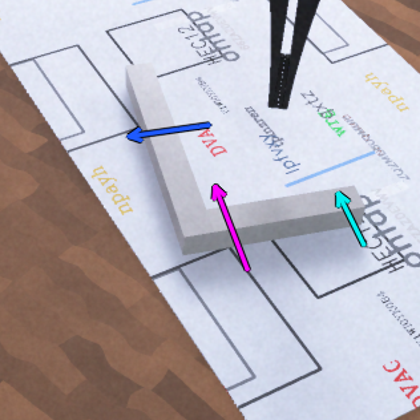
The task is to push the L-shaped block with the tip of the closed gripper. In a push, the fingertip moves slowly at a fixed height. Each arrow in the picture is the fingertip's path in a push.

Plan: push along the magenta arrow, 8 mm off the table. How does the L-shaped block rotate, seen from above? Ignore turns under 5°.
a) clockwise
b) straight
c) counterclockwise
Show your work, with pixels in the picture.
The push goes from (247, 269) to (215, 186).
In the picture, it goes mostly up.
The center of mass is at (209, 175).
The push's line passes through the center of mass.
Pushing up, through the center of mass, slides it with almost no turn.
Answer: b
